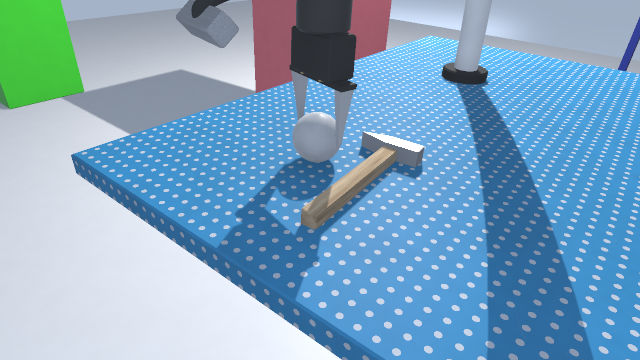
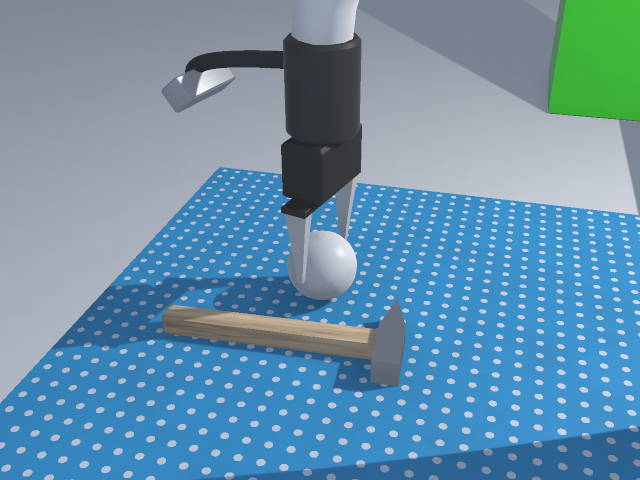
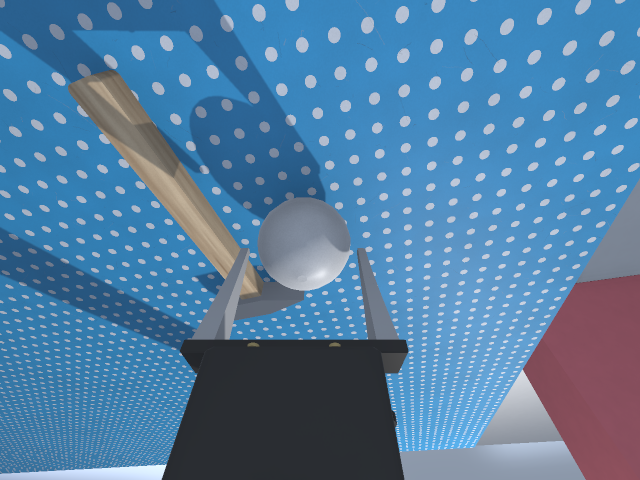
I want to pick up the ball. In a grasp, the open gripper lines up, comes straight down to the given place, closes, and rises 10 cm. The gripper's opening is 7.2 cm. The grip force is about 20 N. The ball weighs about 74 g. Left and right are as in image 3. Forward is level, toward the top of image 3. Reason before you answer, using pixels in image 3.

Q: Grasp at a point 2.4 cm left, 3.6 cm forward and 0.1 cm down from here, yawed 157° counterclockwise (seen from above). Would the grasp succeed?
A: Open fingertips: [194, 181] and [315, 223]
Their height above the table: 3.4 cm
Way in: a finger hits the ball at [316, 246].
Answer: No
